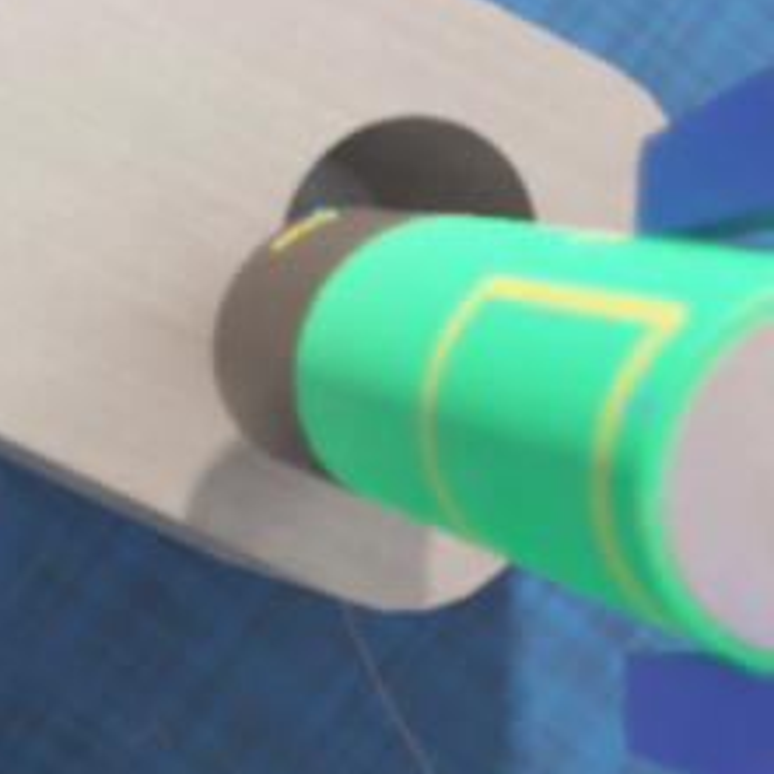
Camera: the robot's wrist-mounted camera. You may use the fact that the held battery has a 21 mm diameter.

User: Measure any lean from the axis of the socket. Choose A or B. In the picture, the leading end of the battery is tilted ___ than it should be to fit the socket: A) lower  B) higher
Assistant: B
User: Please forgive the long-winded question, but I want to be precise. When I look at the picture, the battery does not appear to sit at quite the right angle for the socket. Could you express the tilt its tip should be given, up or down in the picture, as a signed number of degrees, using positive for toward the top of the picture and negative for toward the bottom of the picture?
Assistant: -5°
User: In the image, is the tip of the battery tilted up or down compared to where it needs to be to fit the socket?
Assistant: up
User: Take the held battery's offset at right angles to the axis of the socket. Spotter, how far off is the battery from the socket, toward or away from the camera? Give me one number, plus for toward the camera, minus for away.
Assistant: +8.7 mm
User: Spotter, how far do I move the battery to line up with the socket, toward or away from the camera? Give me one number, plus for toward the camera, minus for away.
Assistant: -8.7 mm
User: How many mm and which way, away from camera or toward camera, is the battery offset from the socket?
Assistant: 8.7 mm toward the camera.
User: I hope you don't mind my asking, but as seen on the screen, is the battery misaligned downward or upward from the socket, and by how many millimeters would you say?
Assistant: Downward, 7.0 mm
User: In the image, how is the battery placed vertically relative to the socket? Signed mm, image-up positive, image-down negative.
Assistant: -7.0 mm
